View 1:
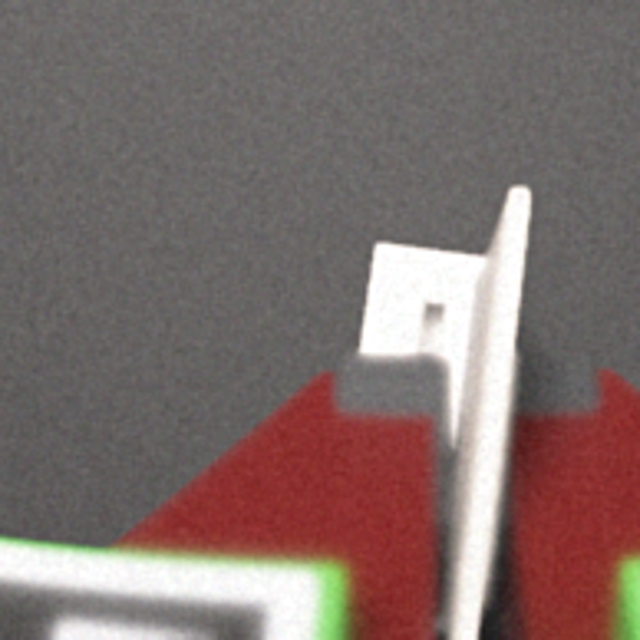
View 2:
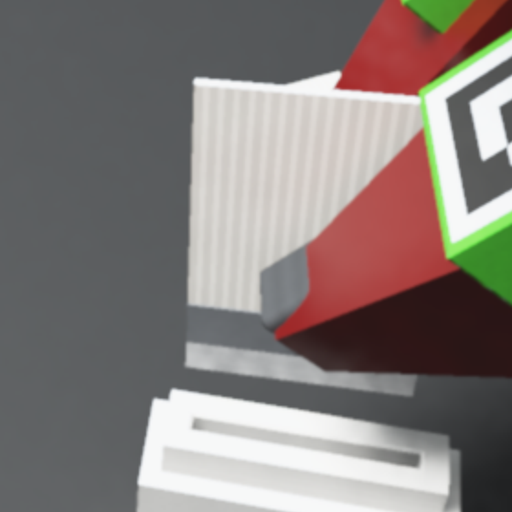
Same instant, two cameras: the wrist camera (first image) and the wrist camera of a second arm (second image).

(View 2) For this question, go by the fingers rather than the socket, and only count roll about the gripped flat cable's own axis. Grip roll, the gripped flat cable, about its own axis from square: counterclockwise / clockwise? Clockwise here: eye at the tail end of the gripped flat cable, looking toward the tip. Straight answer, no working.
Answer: Clockwise
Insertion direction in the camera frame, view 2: [0.06, 0.71, 0.70]
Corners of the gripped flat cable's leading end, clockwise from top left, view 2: (187, 357), (412, 387), (412, 396), (185, 366)
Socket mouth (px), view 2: (305, 440)
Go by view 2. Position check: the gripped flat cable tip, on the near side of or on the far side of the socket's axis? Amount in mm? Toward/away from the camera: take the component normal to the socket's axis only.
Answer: 3.2 mm to the far side
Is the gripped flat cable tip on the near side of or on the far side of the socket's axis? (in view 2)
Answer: Far side
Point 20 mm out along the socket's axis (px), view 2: (329, 318)
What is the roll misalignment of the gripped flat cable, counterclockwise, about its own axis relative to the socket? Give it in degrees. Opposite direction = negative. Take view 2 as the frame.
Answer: 0.5
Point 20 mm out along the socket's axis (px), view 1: (412, 457)
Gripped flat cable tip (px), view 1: (463, 431)
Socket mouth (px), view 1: (415, 443)
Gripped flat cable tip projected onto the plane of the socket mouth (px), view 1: (461, 428)
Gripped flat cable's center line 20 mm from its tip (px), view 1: (474, 431)
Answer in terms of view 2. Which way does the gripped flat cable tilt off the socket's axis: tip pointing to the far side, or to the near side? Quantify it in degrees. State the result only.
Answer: 0.0°
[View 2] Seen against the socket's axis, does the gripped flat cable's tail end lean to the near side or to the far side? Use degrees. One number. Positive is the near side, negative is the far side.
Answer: 0.0
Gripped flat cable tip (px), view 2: (297, 376)
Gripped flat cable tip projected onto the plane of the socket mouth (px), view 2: (291, 411)
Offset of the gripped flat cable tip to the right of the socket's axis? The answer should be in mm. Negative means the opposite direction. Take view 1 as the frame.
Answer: 3.5
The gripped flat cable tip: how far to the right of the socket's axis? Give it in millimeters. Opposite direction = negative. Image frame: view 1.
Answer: 3.5
